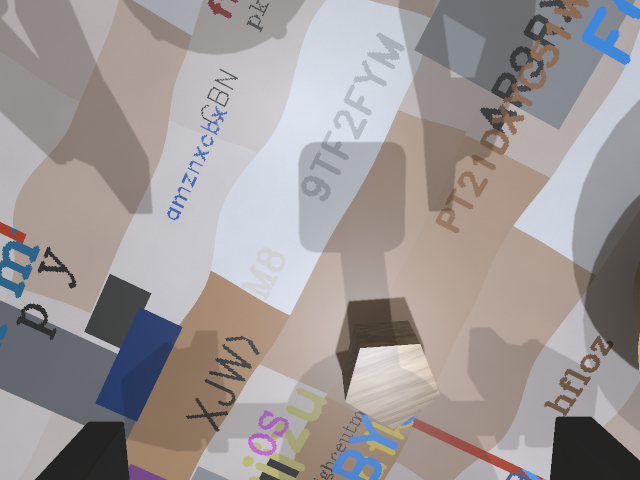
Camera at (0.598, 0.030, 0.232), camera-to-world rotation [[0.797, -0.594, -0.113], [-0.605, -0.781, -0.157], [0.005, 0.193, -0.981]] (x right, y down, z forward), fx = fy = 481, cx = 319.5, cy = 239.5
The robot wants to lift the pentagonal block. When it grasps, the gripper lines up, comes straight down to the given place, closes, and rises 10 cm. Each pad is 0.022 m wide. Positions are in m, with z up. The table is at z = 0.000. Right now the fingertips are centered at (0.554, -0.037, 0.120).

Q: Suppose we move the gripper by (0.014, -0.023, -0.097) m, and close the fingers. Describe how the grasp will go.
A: It's held firmly, and lifts cleanly.

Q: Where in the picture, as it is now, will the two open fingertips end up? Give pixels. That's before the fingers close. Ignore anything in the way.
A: (265, 343) and (504, 341)

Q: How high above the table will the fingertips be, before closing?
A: 0.023 m

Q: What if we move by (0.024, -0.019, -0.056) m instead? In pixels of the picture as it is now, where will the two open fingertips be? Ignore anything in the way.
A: (269, 364) and (562, 361)

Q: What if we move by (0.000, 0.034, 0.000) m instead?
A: (35, 362) and (479, 358)

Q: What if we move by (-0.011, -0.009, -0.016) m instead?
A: (142, 467) and (512, 463)

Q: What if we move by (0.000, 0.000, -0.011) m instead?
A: (143, 434) and (533, 430)

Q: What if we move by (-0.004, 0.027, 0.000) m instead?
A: (41, 392) and (479, 388)

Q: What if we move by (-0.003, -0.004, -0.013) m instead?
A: (148, 446) and (529, 442)
